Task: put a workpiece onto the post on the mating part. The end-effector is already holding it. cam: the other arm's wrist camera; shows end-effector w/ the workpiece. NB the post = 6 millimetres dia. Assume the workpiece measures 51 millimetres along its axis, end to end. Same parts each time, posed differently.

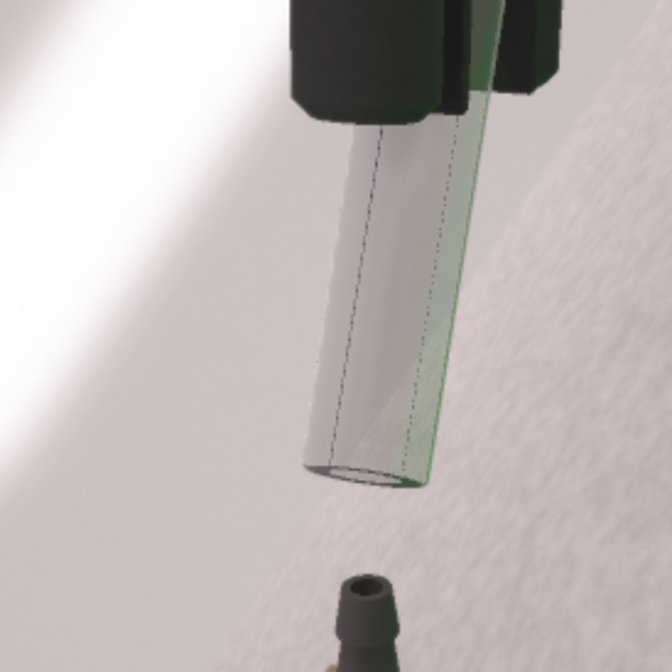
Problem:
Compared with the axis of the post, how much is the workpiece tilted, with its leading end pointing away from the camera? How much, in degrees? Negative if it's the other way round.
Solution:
-18
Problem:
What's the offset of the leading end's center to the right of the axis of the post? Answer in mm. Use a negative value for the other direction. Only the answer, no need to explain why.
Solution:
0
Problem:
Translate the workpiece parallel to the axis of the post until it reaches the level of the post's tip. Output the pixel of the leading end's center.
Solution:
[366, 587]
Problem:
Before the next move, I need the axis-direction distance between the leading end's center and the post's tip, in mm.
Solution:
11 mm

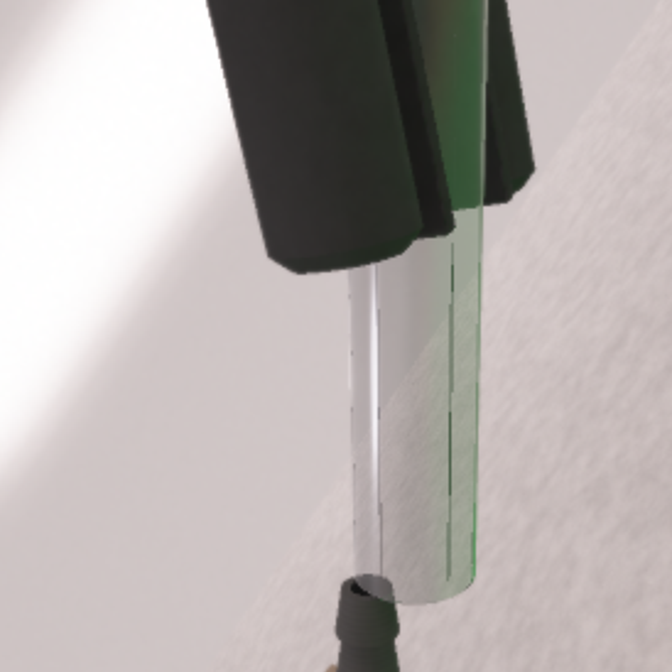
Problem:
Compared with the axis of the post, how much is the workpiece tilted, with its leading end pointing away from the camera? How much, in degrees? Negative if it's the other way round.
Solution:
0
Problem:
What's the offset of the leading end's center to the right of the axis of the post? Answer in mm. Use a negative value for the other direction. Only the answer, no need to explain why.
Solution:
4
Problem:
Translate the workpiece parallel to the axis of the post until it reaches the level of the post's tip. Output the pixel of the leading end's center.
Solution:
[415, 575]
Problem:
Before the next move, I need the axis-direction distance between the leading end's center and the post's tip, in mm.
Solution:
0 mm

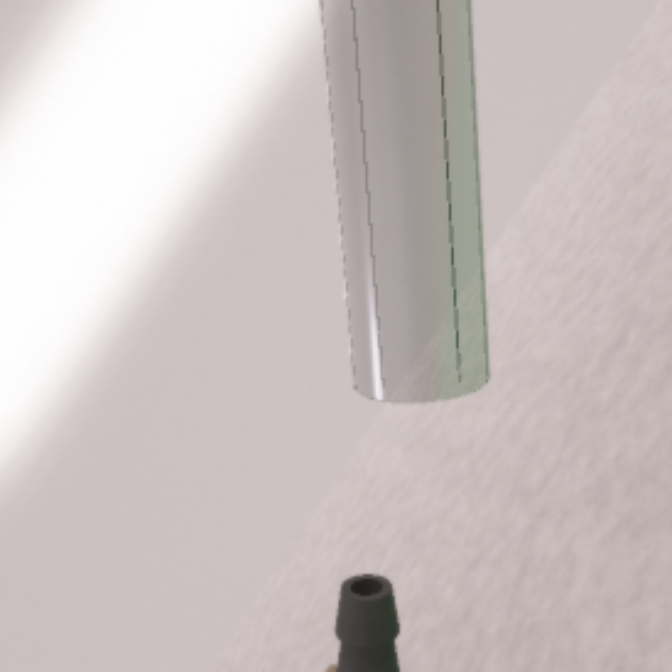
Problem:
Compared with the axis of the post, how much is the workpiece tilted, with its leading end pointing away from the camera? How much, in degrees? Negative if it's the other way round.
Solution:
-4
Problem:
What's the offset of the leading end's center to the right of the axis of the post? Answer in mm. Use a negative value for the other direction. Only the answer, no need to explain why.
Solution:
5
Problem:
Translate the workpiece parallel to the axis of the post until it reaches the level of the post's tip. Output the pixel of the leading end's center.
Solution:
[421, 605]
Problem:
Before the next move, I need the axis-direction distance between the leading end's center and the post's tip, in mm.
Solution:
21 mm

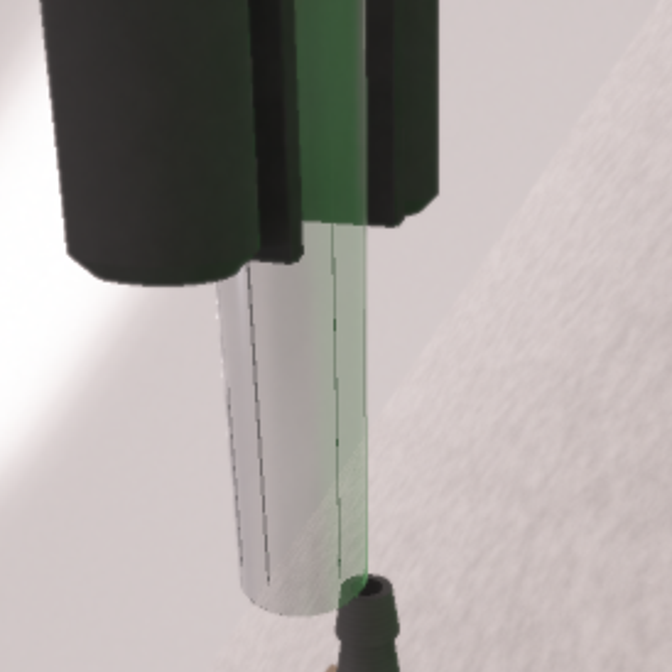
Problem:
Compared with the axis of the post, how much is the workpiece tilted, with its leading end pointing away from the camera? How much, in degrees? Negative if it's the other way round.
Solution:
11
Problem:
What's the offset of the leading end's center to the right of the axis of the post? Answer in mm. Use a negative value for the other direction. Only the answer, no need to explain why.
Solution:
-5
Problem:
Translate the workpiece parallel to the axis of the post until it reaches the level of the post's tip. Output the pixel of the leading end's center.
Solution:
[305, 599]
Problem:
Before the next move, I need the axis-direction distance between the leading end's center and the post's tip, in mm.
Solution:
2 mm

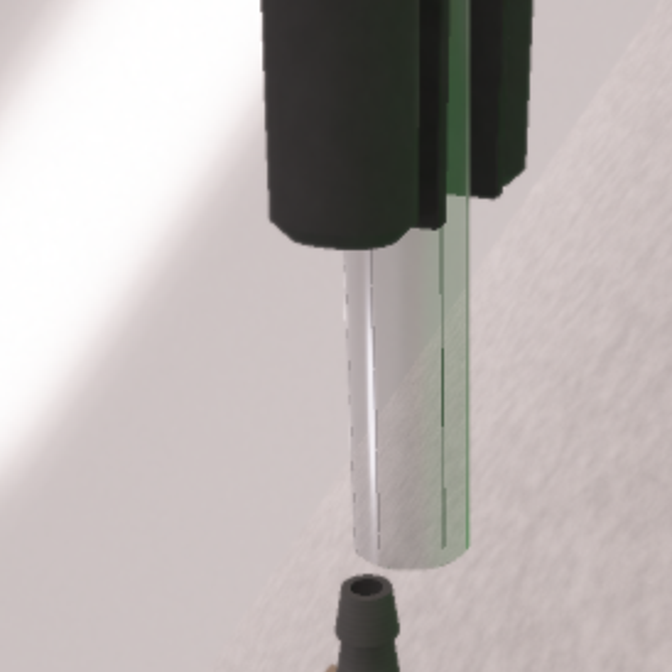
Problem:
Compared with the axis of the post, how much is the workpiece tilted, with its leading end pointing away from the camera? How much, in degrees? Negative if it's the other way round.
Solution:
-2
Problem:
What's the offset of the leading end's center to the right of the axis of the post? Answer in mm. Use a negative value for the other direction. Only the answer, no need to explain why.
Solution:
4
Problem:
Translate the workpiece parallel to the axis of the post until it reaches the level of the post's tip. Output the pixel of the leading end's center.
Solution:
[411, 548]
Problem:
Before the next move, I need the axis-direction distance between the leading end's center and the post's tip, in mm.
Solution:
0 mm

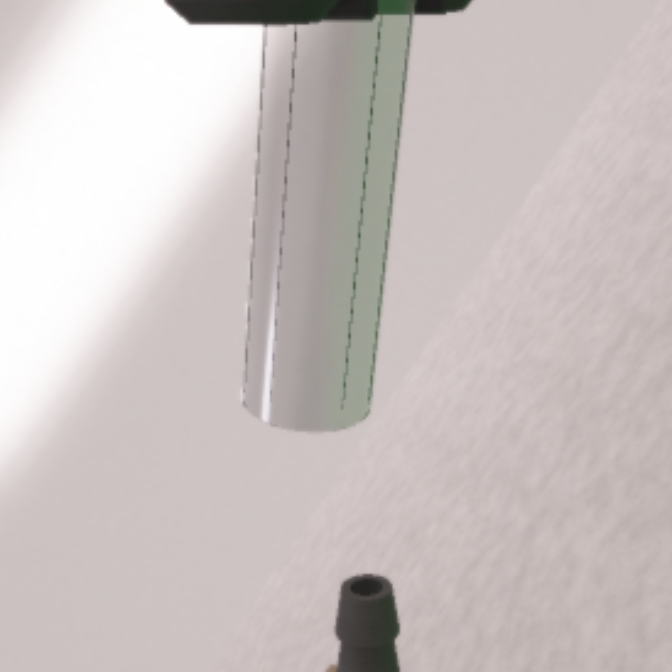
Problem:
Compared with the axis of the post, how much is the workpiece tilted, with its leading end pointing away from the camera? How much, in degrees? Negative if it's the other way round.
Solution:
4
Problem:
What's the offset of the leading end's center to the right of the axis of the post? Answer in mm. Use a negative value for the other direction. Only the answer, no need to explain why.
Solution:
-5
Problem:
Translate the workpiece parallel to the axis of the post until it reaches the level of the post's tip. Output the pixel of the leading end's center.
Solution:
[312, 572]
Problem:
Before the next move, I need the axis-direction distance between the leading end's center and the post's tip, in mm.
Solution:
17 mm

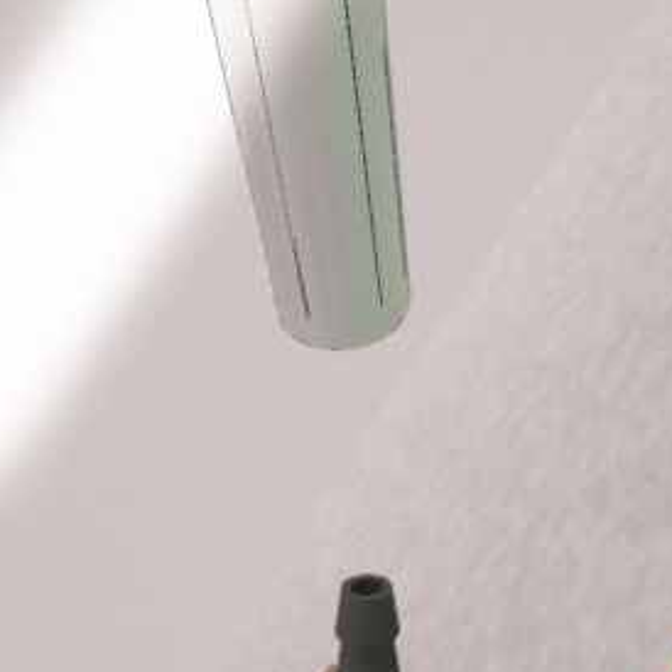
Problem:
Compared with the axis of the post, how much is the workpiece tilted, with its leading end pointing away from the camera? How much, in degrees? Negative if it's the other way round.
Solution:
29
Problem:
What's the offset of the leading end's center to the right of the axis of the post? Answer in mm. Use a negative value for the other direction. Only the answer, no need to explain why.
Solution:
-1
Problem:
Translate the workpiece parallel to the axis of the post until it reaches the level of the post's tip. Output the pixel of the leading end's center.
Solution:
[350, 587]
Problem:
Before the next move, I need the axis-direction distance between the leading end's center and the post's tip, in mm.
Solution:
27 mm

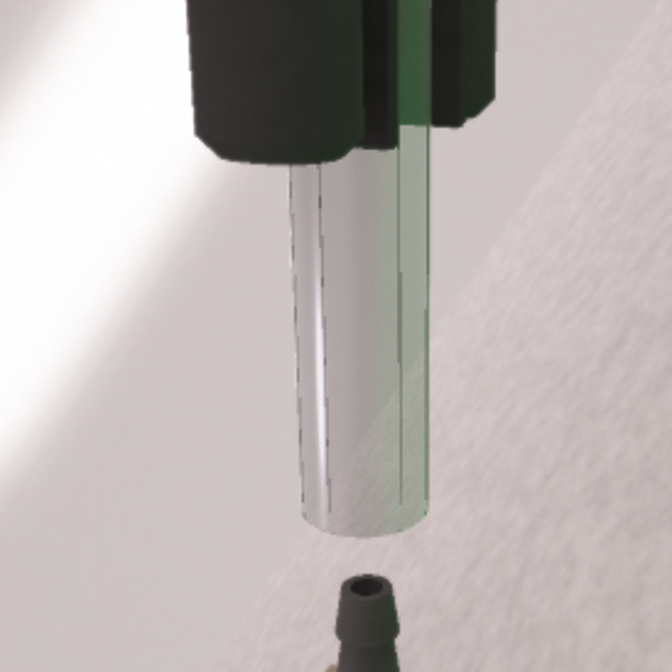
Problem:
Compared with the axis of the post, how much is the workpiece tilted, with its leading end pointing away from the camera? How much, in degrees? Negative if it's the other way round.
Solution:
0
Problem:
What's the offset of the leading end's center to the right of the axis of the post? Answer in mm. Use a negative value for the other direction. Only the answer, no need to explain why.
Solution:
0
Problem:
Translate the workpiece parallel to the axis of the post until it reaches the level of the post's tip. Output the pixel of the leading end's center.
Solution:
[366, 587]
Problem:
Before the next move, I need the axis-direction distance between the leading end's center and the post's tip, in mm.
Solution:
8 mm
